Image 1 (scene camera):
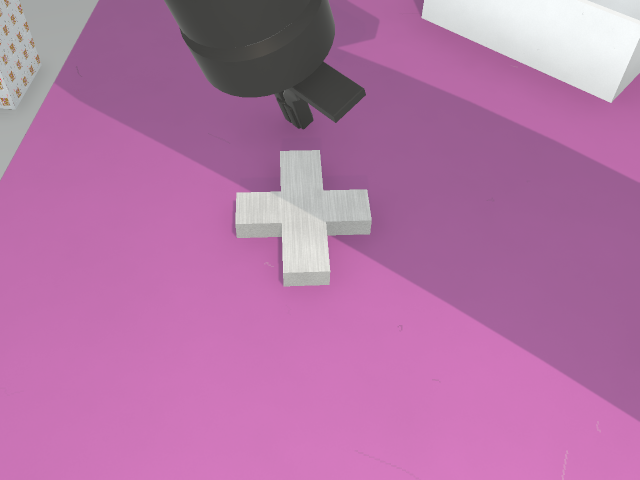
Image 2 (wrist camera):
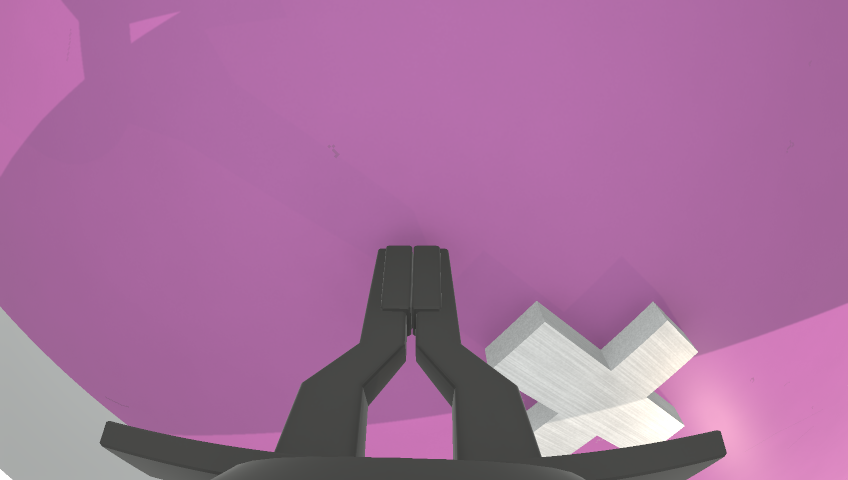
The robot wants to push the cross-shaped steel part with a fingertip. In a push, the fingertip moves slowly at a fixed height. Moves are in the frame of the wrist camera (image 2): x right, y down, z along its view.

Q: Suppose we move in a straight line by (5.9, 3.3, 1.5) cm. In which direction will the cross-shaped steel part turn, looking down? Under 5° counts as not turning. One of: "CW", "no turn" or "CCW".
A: CW
